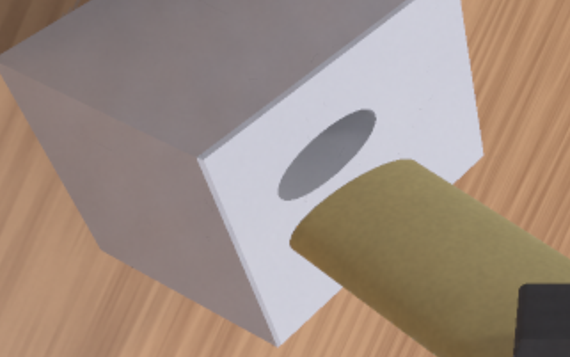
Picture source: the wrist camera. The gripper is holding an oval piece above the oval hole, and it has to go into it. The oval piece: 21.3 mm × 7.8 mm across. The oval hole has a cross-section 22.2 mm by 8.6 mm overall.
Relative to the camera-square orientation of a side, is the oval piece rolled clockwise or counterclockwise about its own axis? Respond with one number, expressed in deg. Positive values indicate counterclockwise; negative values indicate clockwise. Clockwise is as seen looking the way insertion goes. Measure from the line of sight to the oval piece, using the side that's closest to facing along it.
-32
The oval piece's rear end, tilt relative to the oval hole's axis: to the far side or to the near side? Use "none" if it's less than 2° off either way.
Near side
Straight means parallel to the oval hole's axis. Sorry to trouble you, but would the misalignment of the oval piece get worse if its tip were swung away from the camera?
Yes
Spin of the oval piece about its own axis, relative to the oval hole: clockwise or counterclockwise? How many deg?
Clockwise, 2°
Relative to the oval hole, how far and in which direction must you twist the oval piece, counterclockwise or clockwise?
Twist it 2° counterclockwise.
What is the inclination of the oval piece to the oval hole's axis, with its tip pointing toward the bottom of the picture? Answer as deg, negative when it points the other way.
-7
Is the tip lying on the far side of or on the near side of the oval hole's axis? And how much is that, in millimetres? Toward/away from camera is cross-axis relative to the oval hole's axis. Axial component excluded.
Near side, 18.6 mm
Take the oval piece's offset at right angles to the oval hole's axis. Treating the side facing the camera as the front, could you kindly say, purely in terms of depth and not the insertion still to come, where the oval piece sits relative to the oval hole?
In front of it
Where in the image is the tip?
[350, 200]
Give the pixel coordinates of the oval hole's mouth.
[328, 153]
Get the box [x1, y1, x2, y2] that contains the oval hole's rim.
[277, 109, 375, 200]
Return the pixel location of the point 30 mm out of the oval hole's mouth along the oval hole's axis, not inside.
[484, 223]
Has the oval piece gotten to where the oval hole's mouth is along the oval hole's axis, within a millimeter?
No
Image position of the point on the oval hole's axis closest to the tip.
[435, 201]
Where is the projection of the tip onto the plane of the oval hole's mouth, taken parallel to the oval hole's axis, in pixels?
[235, 146]
